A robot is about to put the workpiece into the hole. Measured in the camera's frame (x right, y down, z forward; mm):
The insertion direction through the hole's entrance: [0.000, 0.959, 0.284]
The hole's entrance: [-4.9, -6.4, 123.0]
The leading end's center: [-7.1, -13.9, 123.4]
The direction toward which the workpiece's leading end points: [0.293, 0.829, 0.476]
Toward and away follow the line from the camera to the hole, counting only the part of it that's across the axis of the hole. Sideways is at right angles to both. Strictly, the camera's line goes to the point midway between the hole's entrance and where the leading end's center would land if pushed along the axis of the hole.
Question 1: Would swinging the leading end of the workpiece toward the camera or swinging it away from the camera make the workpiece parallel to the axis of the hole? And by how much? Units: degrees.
13° toward
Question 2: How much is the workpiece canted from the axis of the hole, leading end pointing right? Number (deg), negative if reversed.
18
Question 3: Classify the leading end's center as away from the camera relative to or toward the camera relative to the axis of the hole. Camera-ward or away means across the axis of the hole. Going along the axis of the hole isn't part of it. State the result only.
away
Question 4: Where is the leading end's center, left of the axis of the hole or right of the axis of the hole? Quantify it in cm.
0.20 cm left
